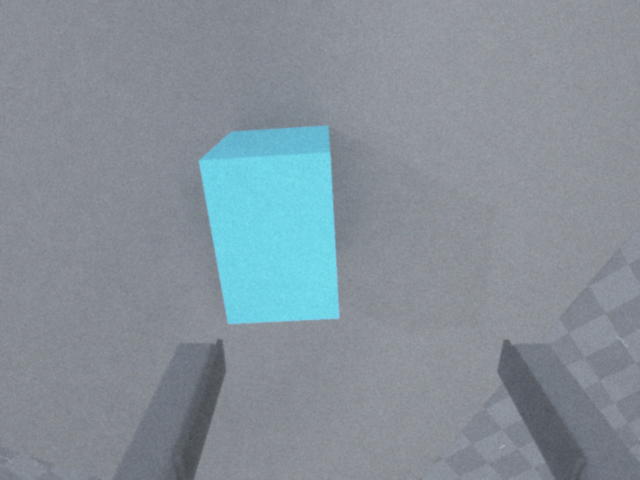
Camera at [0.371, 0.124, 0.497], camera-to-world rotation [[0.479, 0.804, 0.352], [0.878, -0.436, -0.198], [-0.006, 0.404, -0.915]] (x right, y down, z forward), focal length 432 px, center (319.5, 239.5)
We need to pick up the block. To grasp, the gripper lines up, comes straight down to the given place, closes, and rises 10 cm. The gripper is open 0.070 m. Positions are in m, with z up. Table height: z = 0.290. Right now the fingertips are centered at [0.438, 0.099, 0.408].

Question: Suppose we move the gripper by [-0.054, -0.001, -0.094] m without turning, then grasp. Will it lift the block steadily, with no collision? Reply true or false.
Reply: false

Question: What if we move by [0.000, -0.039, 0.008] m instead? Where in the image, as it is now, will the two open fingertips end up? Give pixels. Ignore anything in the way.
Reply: [92, 433] and [366, 434]

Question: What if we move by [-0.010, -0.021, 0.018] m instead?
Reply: [102, 410] and [421, 411]
